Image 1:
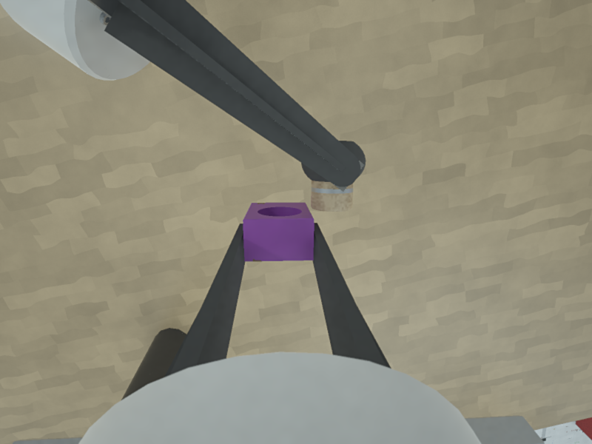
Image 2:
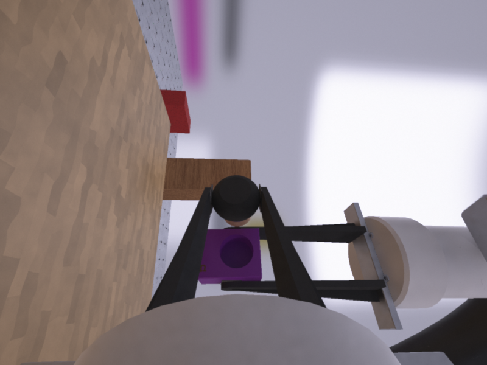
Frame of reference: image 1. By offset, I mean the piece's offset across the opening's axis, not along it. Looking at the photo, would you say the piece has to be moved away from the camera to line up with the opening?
No
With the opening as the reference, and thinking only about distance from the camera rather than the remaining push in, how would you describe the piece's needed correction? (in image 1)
Closer to the camera
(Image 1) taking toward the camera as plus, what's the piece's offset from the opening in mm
-1.8 mm
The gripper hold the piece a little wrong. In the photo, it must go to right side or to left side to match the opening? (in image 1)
Left side
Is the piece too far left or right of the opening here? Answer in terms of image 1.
right
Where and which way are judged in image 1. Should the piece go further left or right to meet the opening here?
left
